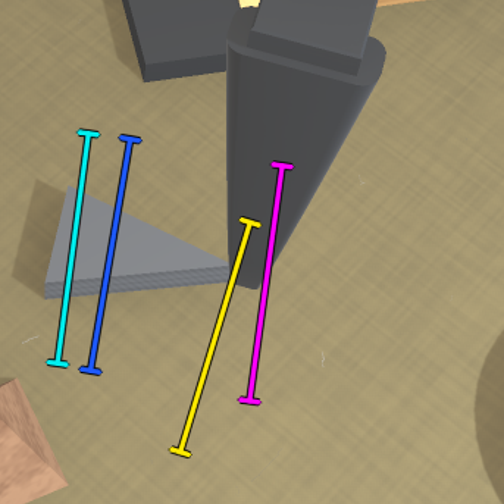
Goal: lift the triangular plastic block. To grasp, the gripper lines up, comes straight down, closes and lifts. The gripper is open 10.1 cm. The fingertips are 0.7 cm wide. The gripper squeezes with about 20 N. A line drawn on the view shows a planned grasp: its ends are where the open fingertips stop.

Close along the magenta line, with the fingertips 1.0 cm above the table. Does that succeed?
No
